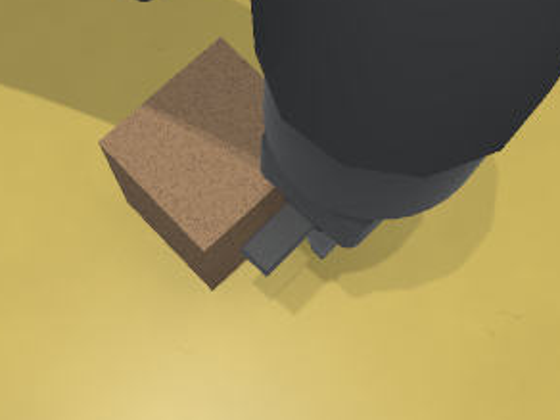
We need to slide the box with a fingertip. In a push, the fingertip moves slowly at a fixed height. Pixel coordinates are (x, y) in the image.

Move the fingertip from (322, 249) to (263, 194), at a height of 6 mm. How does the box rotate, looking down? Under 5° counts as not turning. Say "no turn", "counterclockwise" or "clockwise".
counterclockwise
